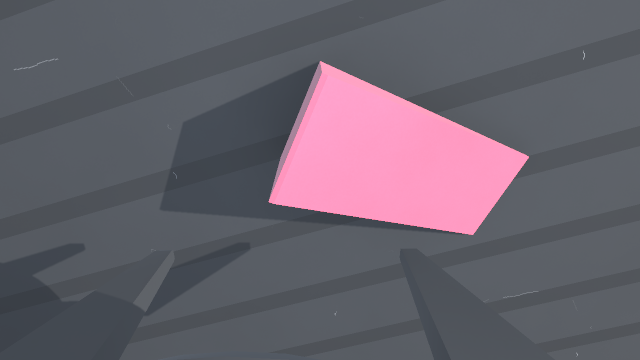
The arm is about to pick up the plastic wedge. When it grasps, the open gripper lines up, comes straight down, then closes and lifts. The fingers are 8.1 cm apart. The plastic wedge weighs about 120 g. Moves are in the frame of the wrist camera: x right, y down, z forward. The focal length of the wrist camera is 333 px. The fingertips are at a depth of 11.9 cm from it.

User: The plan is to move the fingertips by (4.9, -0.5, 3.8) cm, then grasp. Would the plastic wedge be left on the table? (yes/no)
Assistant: yes

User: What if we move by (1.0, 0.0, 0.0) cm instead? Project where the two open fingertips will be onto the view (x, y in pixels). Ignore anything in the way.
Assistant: (201, 254) and (427, 252)

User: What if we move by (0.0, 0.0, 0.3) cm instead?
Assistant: (177, 252) and (398, 250)
